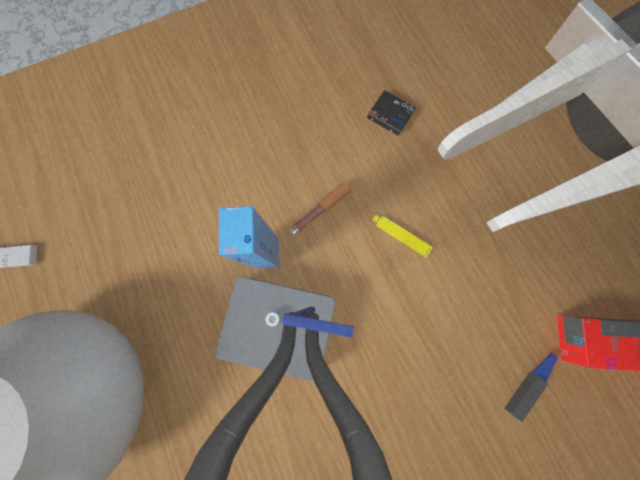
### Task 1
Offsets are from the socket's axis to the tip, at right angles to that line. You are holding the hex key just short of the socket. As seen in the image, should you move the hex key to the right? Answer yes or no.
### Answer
No
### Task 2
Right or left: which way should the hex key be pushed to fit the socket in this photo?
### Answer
It should be pushed to the left.
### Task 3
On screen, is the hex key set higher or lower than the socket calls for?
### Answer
higher
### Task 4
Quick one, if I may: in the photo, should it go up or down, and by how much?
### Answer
Down, 8 mm
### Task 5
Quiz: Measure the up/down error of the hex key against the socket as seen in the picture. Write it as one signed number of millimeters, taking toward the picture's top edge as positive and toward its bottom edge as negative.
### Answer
+8 mm
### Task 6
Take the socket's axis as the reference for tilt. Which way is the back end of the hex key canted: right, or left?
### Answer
It's canted left.
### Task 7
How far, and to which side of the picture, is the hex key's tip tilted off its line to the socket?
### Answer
6° to the right
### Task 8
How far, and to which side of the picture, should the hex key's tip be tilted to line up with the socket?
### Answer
6° to the left
